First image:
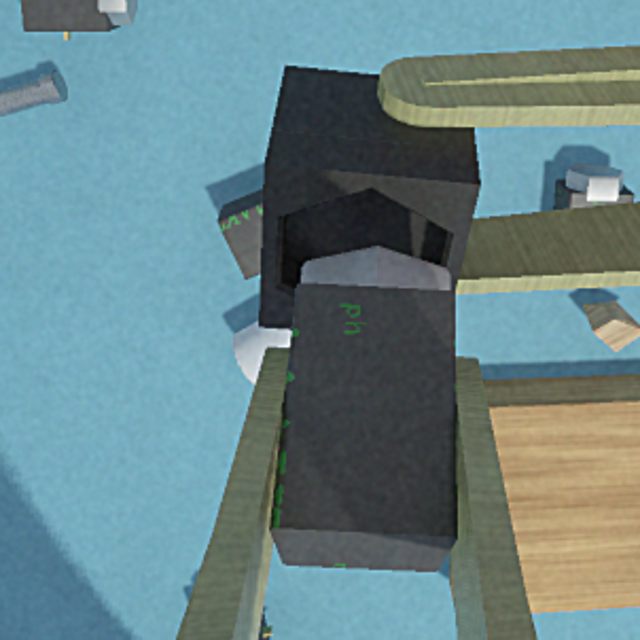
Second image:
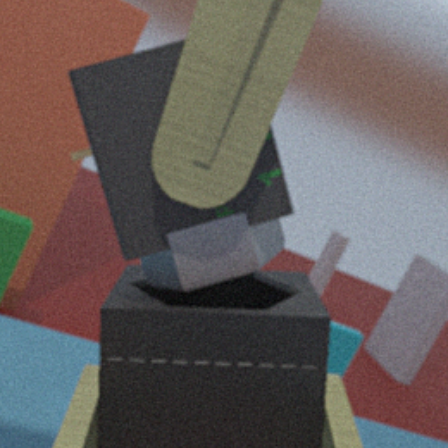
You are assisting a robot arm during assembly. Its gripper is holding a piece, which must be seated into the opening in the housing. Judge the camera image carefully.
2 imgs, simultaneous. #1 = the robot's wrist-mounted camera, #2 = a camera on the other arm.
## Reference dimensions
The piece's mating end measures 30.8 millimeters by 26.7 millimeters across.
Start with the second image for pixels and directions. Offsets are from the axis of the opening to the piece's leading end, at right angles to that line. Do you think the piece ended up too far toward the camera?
Yes
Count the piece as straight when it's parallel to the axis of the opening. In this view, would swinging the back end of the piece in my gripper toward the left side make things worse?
Yes
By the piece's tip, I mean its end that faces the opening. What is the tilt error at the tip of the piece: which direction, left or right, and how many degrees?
Right, 18°
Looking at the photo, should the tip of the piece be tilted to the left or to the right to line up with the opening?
To the left.
